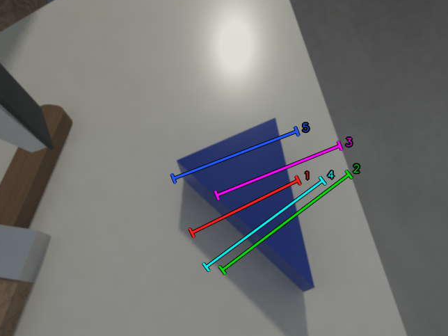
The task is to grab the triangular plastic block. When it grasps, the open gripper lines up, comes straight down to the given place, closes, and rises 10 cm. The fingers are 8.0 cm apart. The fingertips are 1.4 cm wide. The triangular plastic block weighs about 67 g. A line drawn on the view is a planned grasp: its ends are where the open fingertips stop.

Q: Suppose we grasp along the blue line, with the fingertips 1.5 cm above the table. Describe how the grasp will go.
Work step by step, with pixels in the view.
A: Open fingertips: [173, 178] and [296, 131]
Way in: clear.
The fingers overlap it by 1.1 cm from their tips.
Width at the pads: 6.2 cm
Once gripped, the pads press on it head-on.
Weight: about 67 g
Center of mass: [251, 191], 2.6 cm horizontally from the middle of where it's gripped
The pads can hold that.
Answer: It's held firmly, and lifts cleanly.
